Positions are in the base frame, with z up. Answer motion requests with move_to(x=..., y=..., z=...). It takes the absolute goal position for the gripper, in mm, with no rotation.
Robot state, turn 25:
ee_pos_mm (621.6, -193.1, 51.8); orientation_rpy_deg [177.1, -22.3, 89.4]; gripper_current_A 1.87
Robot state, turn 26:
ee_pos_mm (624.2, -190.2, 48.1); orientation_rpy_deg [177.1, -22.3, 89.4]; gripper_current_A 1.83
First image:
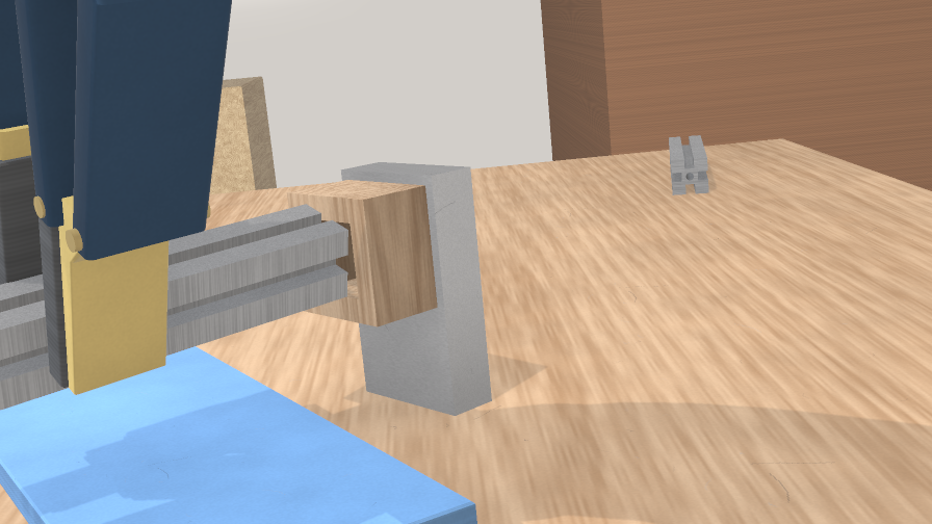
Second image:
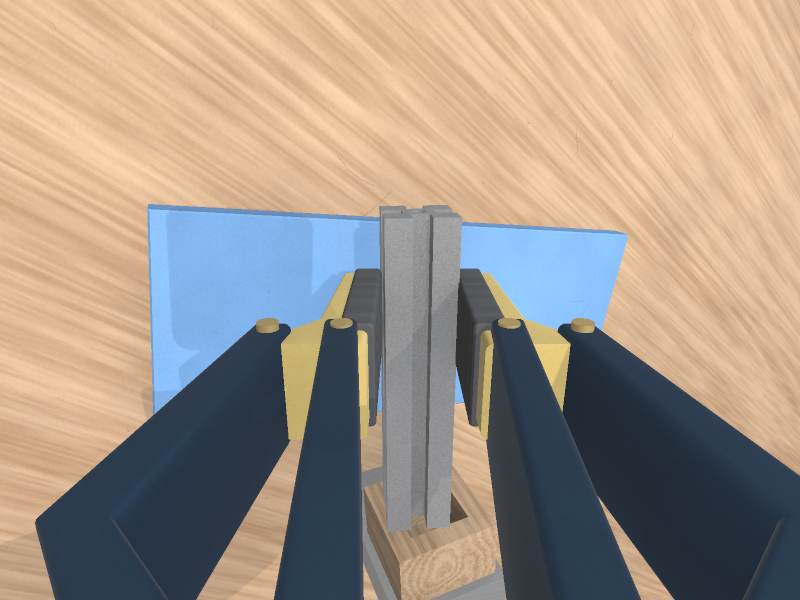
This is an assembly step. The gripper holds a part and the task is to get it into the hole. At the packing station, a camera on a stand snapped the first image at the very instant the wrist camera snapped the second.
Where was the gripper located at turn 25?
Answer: (621.6, -193.1, 51.8)

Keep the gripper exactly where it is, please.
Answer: move_to(x=624.2, y=-190.2, z=48.1)
